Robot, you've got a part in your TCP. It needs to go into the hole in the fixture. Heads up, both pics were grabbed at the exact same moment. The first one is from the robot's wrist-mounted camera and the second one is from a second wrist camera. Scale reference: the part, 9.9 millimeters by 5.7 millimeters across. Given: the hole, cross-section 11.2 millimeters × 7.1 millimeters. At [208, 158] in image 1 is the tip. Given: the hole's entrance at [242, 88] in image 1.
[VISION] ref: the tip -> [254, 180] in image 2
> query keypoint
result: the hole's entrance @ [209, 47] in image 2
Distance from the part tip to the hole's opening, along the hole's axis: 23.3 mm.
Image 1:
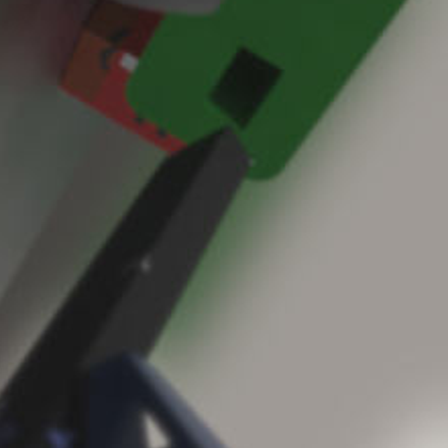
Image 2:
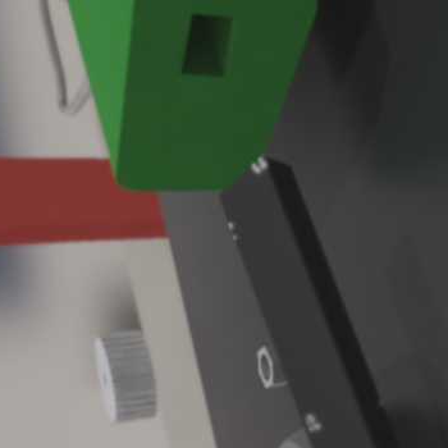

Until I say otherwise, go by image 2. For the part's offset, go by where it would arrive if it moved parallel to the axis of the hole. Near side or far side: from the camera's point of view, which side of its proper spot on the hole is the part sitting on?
Far side
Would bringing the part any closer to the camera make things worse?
No
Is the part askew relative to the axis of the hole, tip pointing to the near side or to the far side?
Near side
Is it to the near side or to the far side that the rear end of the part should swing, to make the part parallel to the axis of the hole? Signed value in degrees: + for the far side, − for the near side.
-4
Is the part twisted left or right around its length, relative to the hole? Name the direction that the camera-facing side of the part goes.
Right
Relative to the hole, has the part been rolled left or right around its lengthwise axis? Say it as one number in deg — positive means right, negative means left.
28
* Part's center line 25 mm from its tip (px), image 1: [154, 247]
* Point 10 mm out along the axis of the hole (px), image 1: [229, 118]
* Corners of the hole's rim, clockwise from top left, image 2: [192, 13], [240, 18], [225, 77], [180, 74]
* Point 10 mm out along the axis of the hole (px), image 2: [227, 102]
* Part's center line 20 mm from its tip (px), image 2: [300, 303]
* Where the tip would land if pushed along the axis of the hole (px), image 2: [212, 49]
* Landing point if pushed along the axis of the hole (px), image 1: [240, 84]
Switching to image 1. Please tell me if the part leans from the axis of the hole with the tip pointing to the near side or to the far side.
Far side
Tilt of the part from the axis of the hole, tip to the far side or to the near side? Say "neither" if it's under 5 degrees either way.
neither
